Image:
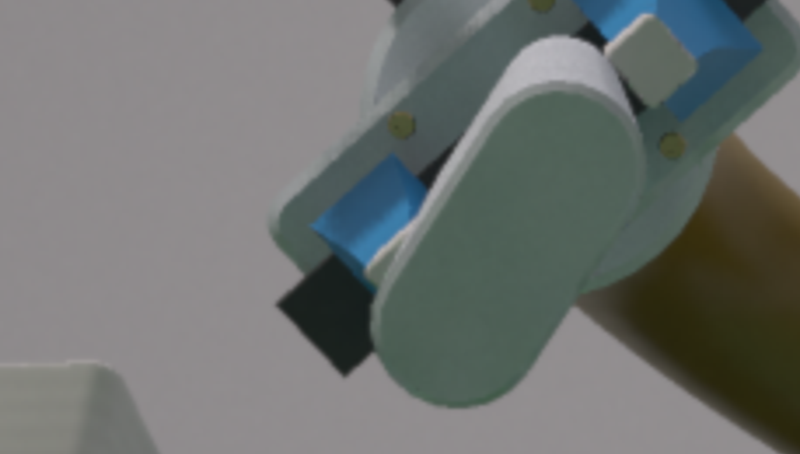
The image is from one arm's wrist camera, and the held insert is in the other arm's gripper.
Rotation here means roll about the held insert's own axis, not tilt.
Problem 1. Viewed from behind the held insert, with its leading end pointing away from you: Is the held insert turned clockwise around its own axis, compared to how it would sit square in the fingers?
Yes
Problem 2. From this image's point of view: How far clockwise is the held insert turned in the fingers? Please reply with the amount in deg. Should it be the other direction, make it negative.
-15.0
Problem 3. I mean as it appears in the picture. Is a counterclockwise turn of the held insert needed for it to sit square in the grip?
No
